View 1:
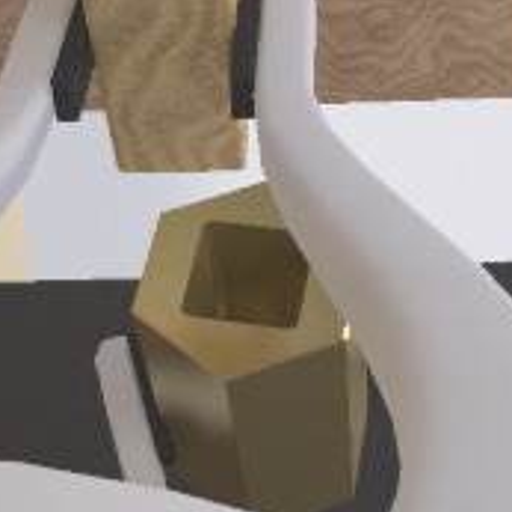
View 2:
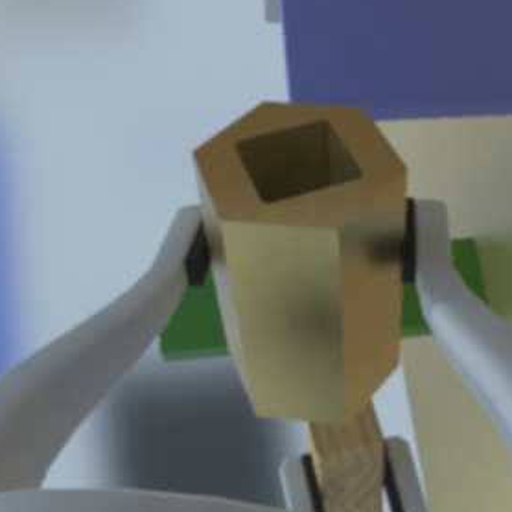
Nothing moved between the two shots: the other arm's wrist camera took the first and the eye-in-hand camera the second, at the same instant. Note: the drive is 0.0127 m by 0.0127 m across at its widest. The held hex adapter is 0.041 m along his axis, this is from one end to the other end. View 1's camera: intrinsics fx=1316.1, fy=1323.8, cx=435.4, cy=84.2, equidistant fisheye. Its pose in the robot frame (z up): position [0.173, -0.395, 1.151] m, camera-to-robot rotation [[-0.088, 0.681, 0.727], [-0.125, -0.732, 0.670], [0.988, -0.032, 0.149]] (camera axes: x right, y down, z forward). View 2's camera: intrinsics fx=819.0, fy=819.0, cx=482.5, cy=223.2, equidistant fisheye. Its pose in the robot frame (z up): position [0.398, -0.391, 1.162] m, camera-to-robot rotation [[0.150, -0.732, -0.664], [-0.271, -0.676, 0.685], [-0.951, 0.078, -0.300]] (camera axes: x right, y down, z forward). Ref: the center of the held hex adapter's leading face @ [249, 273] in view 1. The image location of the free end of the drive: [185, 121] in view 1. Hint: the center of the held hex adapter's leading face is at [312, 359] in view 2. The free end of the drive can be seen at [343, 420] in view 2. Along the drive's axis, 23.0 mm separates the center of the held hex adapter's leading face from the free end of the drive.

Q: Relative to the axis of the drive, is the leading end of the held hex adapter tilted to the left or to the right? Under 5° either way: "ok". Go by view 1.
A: ok

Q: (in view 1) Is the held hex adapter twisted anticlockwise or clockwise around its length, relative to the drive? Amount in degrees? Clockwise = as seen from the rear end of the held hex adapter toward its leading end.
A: Anticlockwise, 10°

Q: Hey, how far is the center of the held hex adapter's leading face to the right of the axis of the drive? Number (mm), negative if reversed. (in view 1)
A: 5

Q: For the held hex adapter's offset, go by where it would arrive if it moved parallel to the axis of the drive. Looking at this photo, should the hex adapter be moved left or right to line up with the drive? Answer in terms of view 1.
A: It should be moved left.

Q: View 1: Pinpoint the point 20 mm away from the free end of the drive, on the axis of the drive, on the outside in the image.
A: [203, 241]

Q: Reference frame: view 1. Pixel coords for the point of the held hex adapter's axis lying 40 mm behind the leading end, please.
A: [273, 440]

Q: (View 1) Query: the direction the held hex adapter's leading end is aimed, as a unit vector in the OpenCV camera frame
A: [0.03, -0.68, -0.73]

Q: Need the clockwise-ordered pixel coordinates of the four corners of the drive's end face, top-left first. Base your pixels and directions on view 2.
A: [302, 399], [368, 387], [385, 442], [316, 456]

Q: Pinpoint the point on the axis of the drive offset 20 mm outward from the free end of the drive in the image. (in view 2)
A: [340, 354]

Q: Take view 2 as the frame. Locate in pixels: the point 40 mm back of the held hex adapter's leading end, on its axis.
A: [297, 163]

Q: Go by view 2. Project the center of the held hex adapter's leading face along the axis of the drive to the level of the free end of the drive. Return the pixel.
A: [319, 435]

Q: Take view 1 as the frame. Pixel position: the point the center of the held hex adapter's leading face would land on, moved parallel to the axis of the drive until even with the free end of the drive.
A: [233, 138]

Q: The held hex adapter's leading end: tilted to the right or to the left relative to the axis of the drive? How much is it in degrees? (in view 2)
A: Right, 1°
